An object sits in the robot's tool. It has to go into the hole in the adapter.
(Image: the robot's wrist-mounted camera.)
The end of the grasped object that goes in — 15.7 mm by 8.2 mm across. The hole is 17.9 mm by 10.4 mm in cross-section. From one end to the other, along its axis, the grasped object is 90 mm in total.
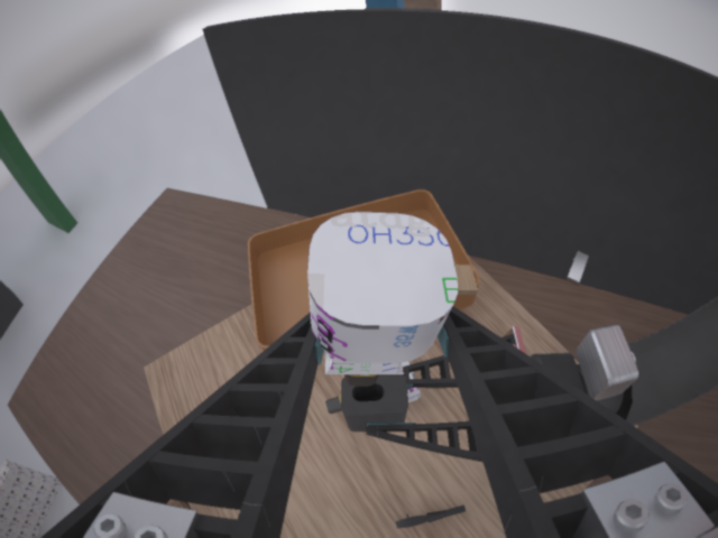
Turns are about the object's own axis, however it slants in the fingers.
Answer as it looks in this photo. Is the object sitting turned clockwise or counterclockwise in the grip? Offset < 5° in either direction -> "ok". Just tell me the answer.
ok
